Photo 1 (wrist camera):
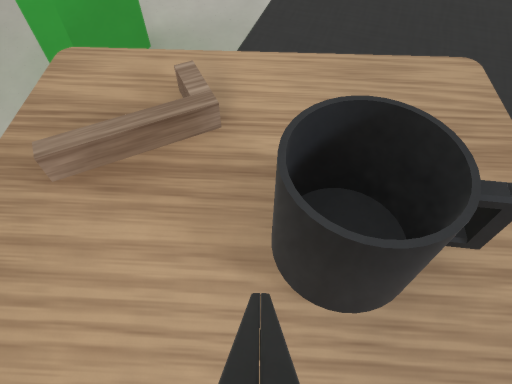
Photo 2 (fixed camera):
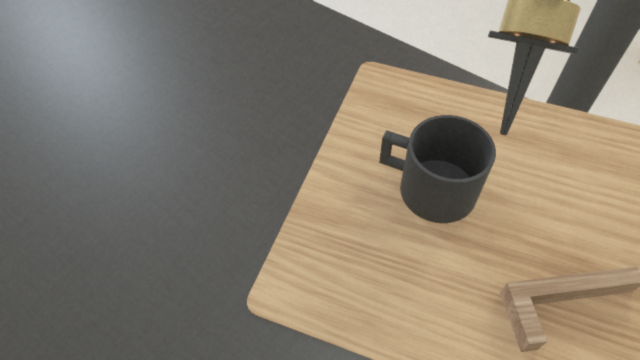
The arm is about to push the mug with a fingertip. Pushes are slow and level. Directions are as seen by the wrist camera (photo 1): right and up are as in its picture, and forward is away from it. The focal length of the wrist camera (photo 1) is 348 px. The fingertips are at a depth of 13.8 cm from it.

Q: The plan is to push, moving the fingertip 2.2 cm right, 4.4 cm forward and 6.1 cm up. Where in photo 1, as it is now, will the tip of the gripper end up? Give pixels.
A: (301, 155)

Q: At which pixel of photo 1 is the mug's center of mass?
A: (363, 216)

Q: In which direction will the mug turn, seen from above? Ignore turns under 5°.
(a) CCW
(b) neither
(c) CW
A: c

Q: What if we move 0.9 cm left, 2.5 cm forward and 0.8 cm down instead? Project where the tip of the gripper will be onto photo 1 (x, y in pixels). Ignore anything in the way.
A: (241, 298)
